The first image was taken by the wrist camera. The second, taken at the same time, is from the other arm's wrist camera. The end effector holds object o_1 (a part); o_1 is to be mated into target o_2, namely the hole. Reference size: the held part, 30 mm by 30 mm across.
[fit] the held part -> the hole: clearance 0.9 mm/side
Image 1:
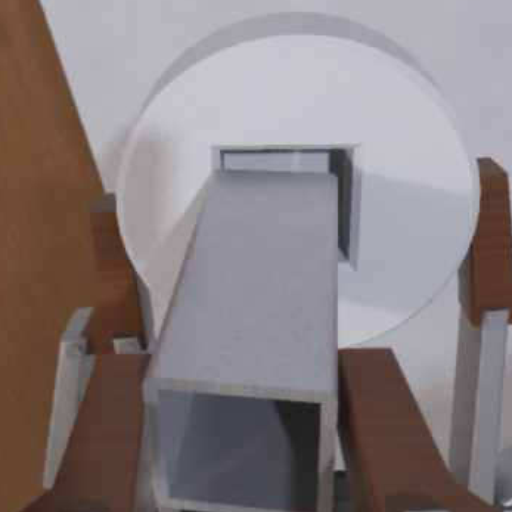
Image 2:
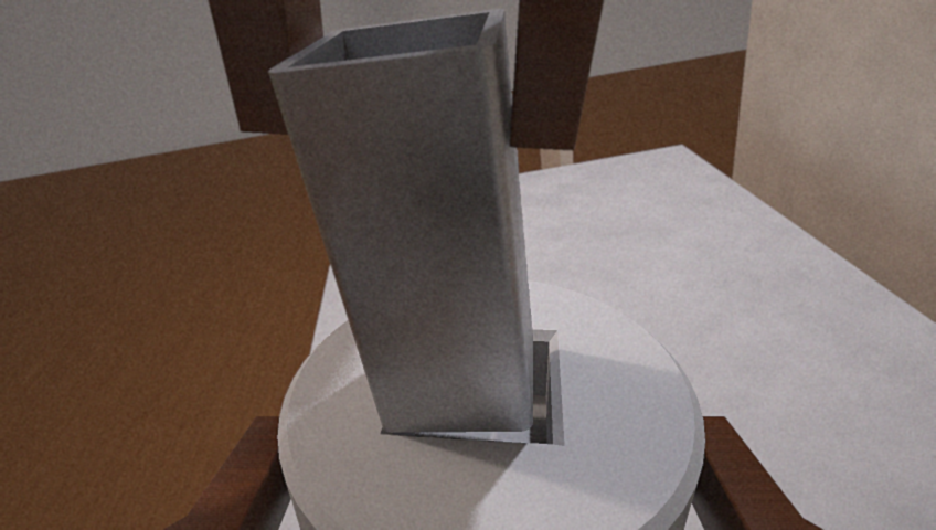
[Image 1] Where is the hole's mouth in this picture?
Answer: [286, 211]
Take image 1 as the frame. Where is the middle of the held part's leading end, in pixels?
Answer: [273, 225]
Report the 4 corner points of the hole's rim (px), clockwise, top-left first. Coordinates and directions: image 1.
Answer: [219, 153], [355, 151], [349, 267], [223, 267]
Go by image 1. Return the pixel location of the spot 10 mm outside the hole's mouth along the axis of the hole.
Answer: [287, 232]
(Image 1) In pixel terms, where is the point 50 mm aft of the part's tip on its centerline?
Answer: [252, 370]
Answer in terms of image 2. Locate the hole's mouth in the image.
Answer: [478, 376]
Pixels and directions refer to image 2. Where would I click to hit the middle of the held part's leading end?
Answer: [462, 376]
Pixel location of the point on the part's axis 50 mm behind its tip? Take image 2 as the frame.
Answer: [422, 157]
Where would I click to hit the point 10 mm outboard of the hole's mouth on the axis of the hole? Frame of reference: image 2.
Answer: [477, 340]
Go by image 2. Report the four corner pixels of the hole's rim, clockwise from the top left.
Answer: [420, 329], [549, 335], [553, 437], [392, 427]
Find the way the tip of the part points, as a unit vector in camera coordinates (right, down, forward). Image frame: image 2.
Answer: [0.13, 0.83, 0.54]
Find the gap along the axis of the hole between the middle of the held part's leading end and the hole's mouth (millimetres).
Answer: 2.2 mm
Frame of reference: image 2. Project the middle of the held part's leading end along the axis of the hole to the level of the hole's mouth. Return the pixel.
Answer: [463, 383]
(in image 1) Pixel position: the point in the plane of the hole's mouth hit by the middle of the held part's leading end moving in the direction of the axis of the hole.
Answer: [273, 220]
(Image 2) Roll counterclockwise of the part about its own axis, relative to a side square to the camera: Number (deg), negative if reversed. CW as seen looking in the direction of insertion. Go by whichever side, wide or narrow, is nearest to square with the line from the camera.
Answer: -14
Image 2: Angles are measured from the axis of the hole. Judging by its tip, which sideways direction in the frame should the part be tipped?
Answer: Left
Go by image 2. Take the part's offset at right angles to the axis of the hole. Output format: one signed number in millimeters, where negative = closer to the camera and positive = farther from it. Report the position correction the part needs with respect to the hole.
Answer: 2.1
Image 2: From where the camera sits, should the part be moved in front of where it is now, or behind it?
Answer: behind
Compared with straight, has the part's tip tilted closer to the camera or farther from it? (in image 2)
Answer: Farther from the camera.
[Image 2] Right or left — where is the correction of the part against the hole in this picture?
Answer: Right
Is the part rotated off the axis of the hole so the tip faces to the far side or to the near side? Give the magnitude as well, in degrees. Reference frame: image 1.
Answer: near side, 2 deg
